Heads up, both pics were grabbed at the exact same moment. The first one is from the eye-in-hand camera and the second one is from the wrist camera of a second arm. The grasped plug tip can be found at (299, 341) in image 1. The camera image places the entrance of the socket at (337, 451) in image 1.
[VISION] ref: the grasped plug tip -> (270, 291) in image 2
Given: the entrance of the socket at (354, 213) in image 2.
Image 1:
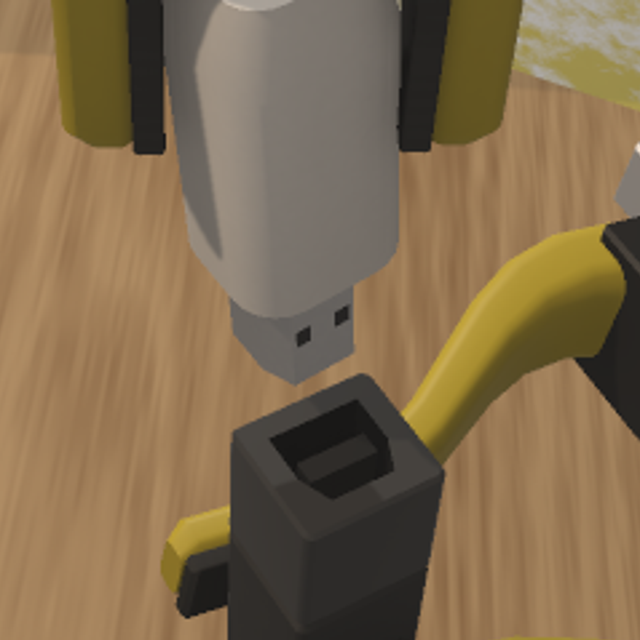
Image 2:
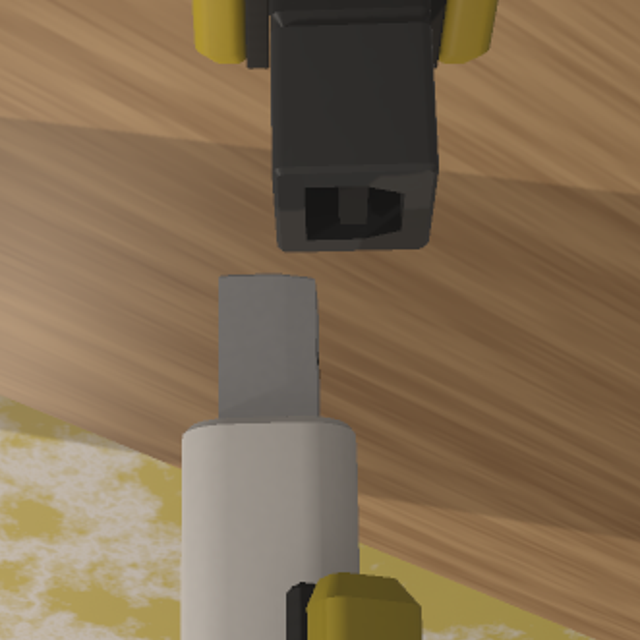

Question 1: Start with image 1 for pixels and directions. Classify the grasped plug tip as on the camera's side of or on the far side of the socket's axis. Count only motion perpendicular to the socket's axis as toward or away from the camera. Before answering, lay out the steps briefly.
Image 1: tip at (299, 341), socket at (337, 451)
Image 2: tip at (270, 291), socket at (354, 213)
Let g be the gap along the axis, d the offset away from image 1's camera, and s the offset to the right in image 1
s ≈ -3.8 mm
In image 1 it looks 8.5 mm out along the axis: 0.61 g + 0.79 d + 0.02 s = 8.5
In image 2 it looks 5.7 mm out along the axis: 0.87 g - 0.29 d - 0.39 s = 5.7
Solving: g = 6.7 mm, d = 5.7 mm
Final answer: far side
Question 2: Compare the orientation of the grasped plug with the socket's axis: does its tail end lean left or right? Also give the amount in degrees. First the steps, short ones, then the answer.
Tip at (299, 341)
30 mm back along its center line: (281, 59)
If it were straight, that would be at (318, 44)
The difference has a component of 35.5 px left
At about 15.15 px/mm, that's 35.5 / 15.15 = 2.3 mm
Its tail end leans asin(2.3 / 30) = 4° that way, so its tip points right
Final answer: left, 4°
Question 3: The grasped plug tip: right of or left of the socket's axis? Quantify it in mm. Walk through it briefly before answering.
Tip at (299, 341), socket at (337, 451)
Gap along the axis ≈ 6.7 mm
Pushed straight in, it lands at (296, 394)
Its miss has a component of 46.3 px left
Scale that way ≈ 12.21 px/mm
Offset = 46.3 / 12.21 = 3.8 mm
Final answer: left, 3.8 mm
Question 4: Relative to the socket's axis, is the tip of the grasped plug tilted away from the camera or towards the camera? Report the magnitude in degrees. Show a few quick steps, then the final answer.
Tip at (299, 341)
30 mm back along its center line: (281, 59)
If it were straight, that would be at (318, 44)
The difference has a component of 15.6 px towards the camera
At about 10.41 px/mm, that's 15.6 / 10.41 = 1.5 mm
Its tail end leans asin(1.5 / 30) = 3° that way, so its tip points away from the camera
Final answer: away, 3°
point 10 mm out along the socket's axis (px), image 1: (345, 372)
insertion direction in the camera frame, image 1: [-0.01, 0.52, 0.85]
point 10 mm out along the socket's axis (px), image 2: (357, 327)
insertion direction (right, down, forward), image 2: [-0.01, -0.95, 0.32]
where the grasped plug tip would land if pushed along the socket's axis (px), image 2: (269, 215)
